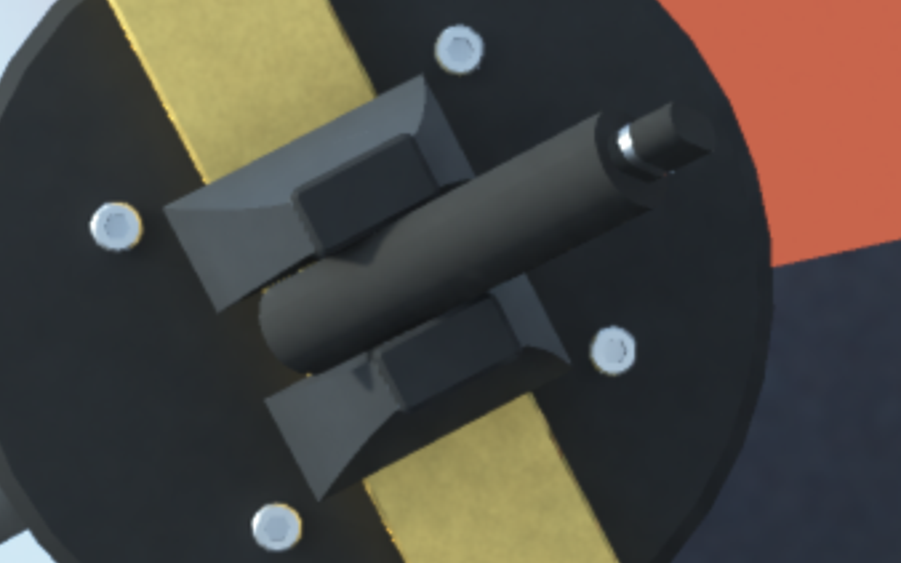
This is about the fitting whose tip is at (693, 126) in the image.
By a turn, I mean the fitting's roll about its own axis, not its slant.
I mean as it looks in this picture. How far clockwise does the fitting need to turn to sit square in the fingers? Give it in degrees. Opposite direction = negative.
-32

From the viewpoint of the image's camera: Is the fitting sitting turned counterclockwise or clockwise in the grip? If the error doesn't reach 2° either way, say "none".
Clockwise

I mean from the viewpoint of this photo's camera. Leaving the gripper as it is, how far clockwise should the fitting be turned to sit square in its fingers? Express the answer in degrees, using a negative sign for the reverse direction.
-32

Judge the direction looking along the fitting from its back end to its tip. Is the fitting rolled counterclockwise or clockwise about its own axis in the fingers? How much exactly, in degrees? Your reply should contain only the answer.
Counterclockwise, 32°
